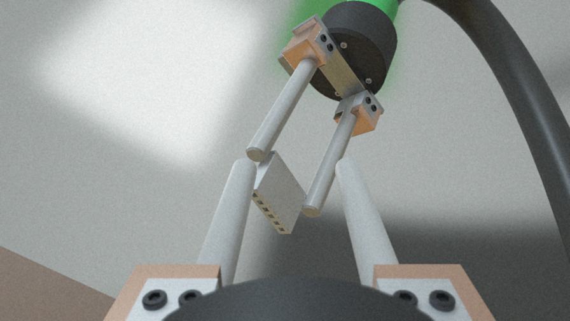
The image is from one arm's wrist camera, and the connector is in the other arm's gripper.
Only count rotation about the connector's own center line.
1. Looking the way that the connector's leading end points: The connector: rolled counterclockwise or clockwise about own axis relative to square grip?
Counterclockwise

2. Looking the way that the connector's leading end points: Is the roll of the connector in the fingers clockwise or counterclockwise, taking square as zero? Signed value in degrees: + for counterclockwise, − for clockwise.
10
